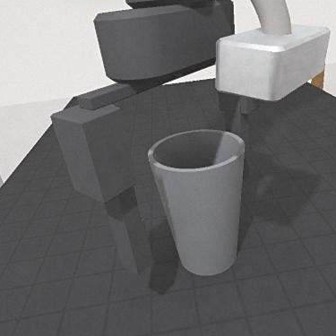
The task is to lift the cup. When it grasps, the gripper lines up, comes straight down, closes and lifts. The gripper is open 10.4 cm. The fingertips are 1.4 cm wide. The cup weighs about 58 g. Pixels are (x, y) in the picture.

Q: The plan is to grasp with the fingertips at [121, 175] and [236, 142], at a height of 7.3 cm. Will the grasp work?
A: No.
